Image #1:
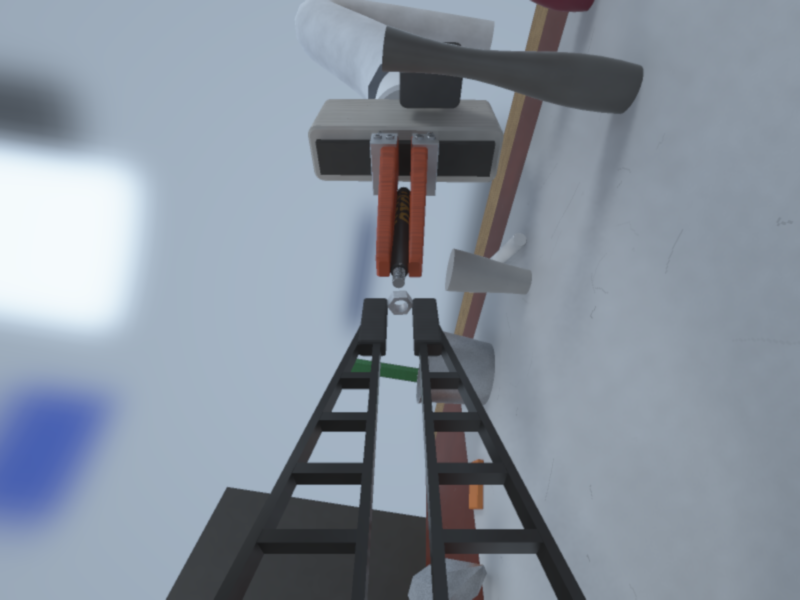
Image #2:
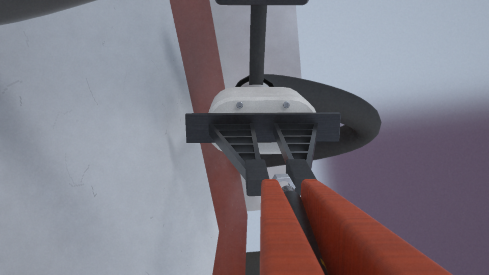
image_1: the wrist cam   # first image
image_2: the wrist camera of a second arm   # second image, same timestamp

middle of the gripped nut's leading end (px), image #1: (399, 299)
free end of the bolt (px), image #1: (398, 283)
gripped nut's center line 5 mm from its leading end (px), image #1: (400, 306)
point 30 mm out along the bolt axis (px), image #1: (395, 328)
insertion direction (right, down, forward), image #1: [0.03, -0.63, 0.78]
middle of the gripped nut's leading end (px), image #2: (283, 188)
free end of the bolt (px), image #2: (287, 191)
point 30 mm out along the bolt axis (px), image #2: (280, 167)
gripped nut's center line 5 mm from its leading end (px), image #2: (280, 184)
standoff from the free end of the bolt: 8.7 mm
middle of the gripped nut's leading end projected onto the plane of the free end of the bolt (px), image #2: (285, 196)
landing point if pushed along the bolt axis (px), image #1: (400, 287)
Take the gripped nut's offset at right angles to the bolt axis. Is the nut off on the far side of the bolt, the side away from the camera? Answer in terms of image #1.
Yes
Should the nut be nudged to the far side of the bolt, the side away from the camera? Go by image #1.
No
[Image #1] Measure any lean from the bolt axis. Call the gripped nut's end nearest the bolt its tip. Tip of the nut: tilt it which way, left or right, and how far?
7° to the right
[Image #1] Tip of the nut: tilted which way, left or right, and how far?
7° to the left
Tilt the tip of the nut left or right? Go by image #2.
Left
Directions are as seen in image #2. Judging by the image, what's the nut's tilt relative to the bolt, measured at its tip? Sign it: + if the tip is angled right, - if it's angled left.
7°
